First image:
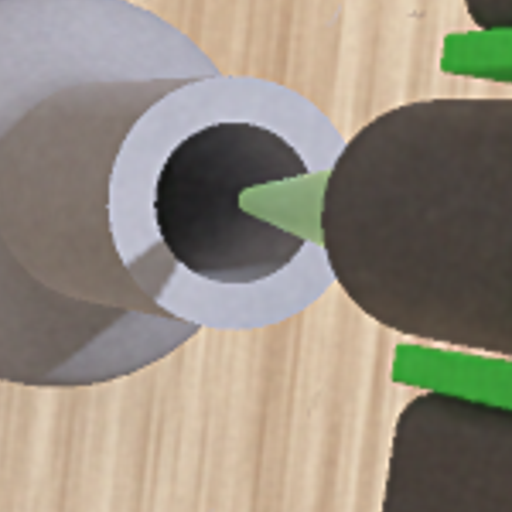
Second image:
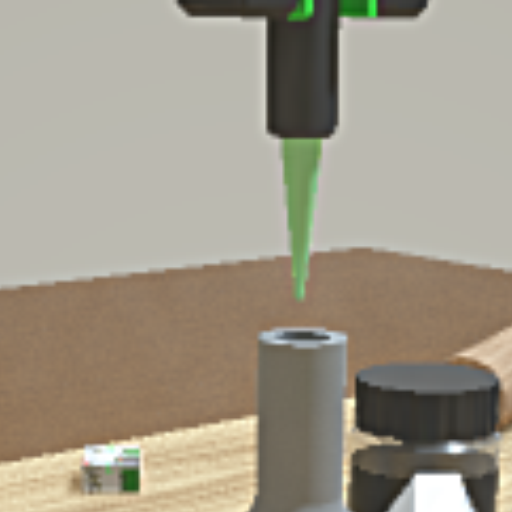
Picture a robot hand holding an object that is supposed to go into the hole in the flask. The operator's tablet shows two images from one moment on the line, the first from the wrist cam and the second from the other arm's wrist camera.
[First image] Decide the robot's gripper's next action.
Shift the object 1.2 mm away from the camera. Then guide it straight in.
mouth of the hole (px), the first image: (234, 203)
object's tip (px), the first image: (250, 200)
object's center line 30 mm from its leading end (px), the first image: (453, 220)
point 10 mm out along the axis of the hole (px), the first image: (291, 207)
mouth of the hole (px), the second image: (302, 336)
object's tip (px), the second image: (299, 298)
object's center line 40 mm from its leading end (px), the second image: (302, 58)
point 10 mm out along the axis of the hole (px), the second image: (303, 279)
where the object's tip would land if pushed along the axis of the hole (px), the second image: (298, 335)
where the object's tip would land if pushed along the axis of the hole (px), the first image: (215, 197)
